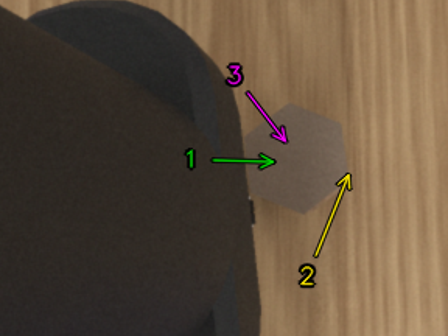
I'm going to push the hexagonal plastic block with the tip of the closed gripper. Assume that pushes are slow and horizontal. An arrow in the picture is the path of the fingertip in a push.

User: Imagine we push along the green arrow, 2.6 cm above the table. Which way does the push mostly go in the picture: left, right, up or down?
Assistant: right

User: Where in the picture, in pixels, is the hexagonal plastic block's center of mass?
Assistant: (301, 162)

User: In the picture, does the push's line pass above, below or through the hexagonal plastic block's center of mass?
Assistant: Through it

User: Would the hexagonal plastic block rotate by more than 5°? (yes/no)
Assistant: no
